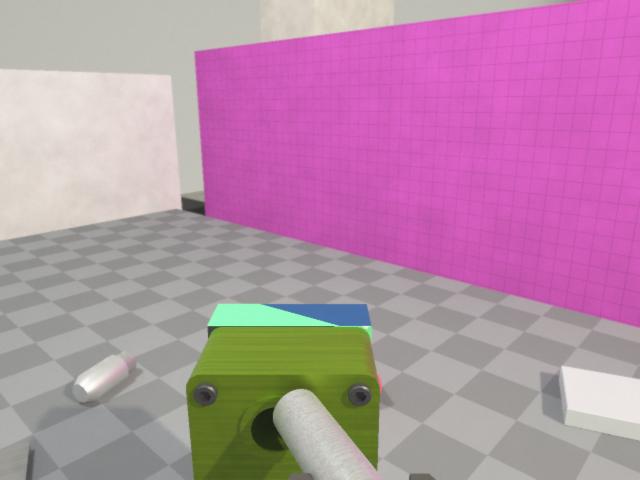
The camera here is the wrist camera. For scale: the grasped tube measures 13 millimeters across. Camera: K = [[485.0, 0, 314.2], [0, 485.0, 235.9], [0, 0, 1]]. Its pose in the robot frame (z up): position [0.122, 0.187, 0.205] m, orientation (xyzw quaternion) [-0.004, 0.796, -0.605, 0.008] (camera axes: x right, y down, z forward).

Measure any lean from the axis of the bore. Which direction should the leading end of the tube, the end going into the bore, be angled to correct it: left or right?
right
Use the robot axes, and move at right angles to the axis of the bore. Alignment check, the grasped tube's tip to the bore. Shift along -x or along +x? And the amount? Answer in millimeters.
+x, 5.3 mm
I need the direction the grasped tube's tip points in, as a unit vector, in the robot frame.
[0.43, -0.90, -0.02]
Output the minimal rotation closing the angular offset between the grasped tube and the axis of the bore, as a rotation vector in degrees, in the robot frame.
[-1, 0, -25]
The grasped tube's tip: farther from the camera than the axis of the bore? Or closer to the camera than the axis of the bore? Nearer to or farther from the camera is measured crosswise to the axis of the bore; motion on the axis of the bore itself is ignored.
Closer
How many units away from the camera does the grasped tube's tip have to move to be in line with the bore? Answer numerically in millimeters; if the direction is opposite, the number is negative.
8.6
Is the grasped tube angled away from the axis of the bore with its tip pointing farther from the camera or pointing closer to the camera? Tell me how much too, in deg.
Farther, 4.6°
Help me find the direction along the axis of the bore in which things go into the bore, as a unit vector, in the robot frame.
[0.00, -1.00, 0.00]
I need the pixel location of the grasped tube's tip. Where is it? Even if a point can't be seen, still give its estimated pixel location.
[296, 411]
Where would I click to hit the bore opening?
[278, 430]
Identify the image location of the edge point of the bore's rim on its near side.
[280, 407]
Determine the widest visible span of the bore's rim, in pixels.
54 px
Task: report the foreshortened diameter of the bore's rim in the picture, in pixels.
46 px
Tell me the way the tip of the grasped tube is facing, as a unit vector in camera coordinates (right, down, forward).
[-0.41, -0.22, 0.88]
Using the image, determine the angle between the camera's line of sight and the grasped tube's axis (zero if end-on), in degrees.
39.7°
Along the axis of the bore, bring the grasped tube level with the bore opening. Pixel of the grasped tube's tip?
[296, 405]
